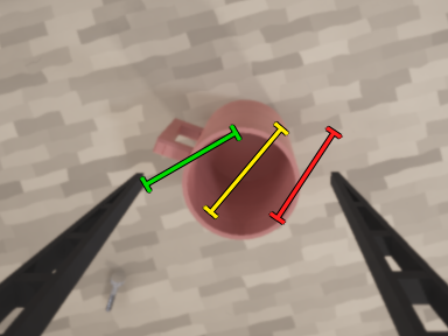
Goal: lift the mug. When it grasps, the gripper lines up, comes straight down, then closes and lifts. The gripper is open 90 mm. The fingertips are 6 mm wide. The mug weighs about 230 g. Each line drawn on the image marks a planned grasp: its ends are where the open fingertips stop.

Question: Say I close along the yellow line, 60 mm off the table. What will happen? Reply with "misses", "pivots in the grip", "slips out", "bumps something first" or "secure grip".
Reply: secure grip
